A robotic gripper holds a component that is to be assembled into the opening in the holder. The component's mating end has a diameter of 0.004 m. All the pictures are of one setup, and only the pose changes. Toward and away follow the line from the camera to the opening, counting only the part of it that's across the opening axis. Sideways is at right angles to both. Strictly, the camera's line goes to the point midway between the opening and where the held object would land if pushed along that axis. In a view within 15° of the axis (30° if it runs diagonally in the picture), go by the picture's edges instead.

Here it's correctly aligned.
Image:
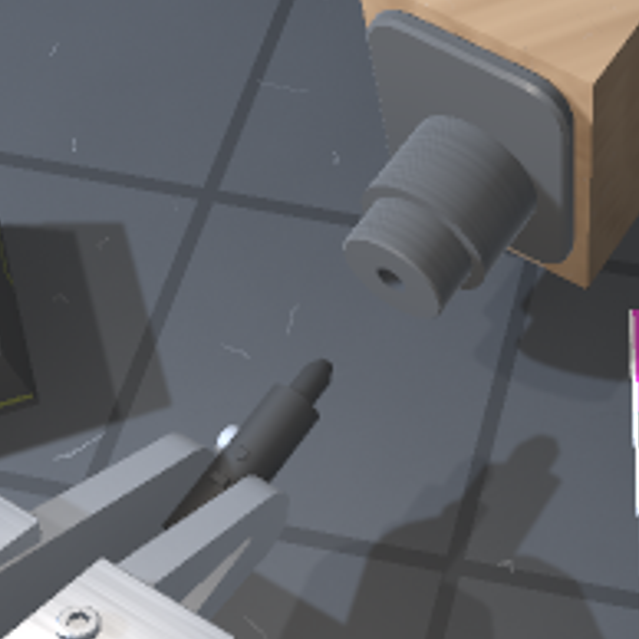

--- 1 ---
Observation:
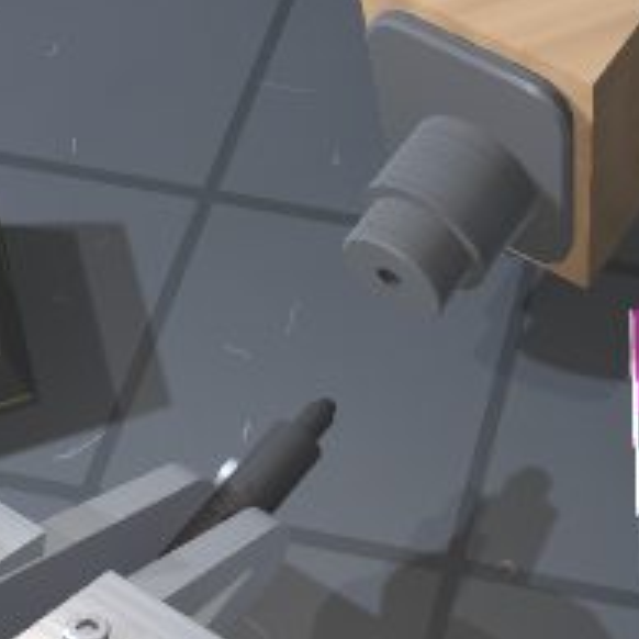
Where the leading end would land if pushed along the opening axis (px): [411, 296]
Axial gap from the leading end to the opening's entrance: 19 mm

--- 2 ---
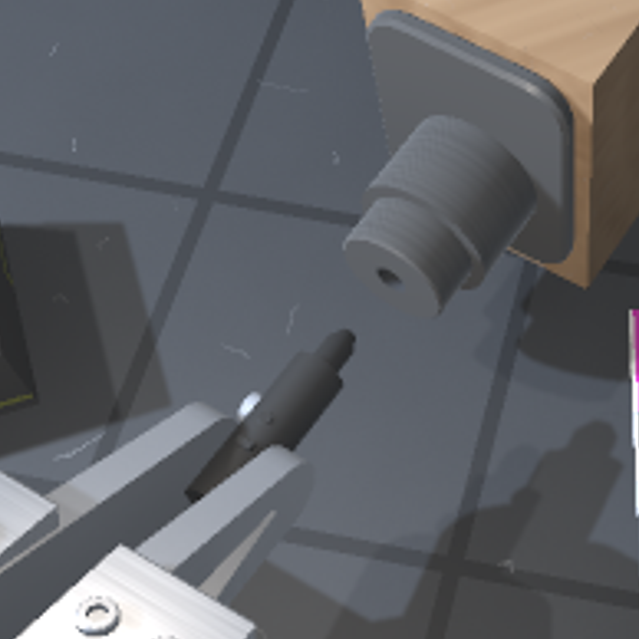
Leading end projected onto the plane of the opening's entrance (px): [398, 270]
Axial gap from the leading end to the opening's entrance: 11 mm

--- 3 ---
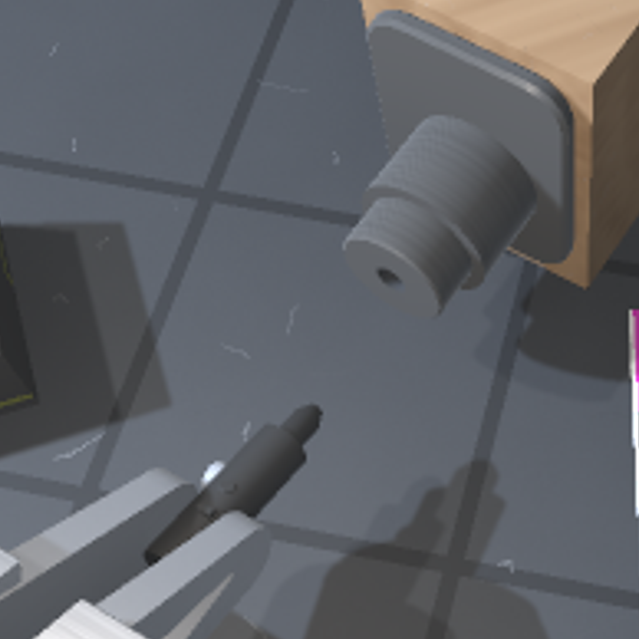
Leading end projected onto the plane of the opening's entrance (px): [398, 302]
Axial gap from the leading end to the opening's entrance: 20 mm

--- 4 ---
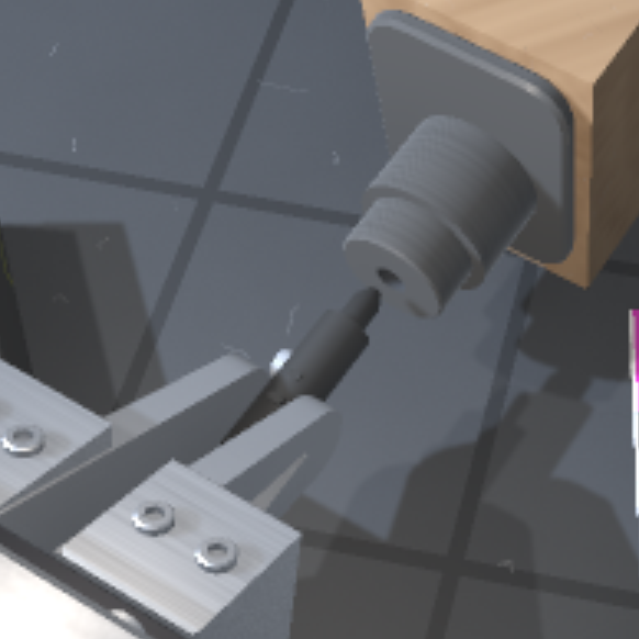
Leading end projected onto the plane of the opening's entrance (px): [385, 278]
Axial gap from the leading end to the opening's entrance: 2 mm

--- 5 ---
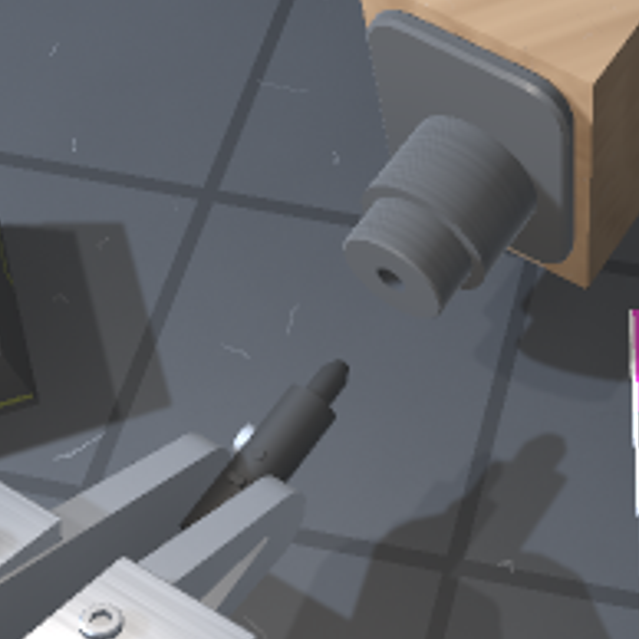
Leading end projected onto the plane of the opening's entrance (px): [401, 287]
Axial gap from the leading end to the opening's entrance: 14 mm

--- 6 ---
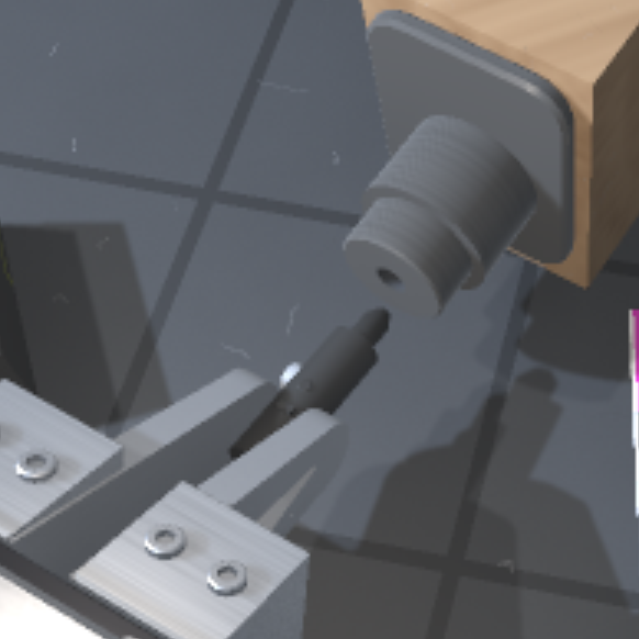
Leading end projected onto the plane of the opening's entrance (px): [394, 299]
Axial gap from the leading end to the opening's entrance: 2 mm

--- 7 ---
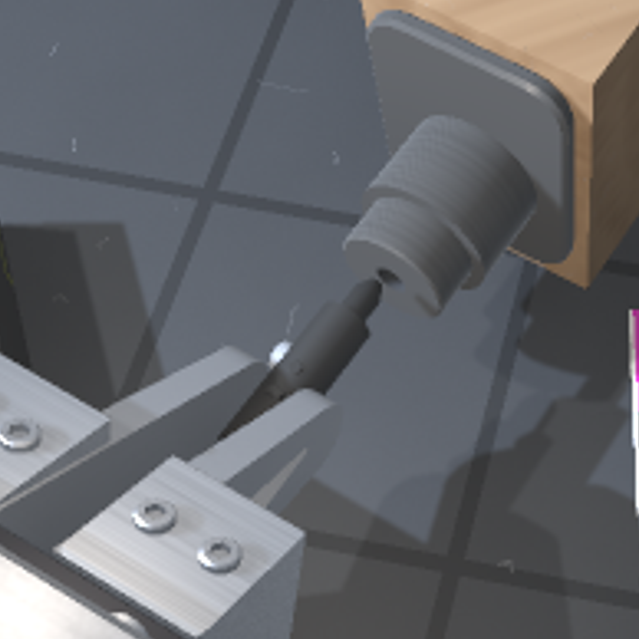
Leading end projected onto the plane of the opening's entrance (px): [388, 267]
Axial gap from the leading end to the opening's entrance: 3 mm
